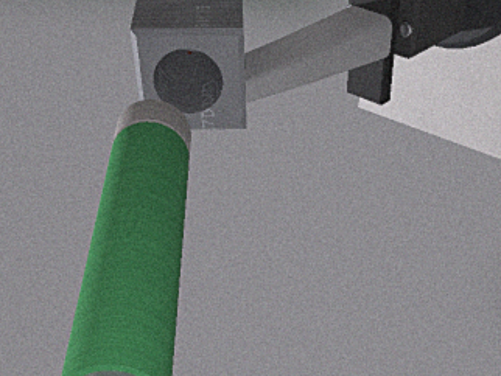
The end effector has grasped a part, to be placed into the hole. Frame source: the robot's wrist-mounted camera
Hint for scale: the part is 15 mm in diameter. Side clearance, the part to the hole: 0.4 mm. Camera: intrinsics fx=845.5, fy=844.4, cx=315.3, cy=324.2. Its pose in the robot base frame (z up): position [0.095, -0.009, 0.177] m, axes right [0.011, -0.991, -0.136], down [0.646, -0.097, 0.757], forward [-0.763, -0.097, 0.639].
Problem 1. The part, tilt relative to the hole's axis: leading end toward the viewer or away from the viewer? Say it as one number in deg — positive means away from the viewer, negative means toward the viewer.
0.7
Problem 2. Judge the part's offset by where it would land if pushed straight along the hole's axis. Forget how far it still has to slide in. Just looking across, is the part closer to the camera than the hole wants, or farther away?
closer
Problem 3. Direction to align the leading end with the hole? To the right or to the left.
Right
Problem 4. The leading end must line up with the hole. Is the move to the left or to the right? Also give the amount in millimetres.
6.0 mm right
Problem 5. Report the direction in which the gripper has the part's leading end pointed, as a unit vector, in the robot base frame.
[-1.00, 0.06, 0.00]
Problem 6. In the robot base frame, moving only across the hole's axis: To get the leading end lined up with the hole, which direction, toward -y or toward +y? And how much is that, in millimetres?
5.9 mm -y
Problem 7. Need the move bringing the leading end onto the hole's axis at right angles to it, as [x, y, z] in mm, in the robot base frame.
[-0.4, -5.9, 1.3]
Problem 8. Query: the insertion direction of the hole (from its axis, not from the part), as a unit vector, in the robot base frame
[-1.00, 0.07, -0.02]
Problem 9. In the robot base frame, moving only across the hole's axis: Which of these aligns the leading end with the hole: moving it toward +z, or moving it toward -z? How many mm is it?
1.3 mm +z
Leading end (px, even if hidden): (154, 131)
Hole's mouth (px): (188, 81)
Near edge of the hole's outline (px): (192, 49)
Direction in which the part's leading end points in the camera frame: [-0.07, -0.65, 0.75]
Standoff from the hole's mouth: 26.5 mm
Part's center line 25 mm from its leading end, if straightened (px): (145, 198)
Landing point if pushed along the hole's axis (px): (162, 73)
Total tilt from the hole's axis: 0.8°
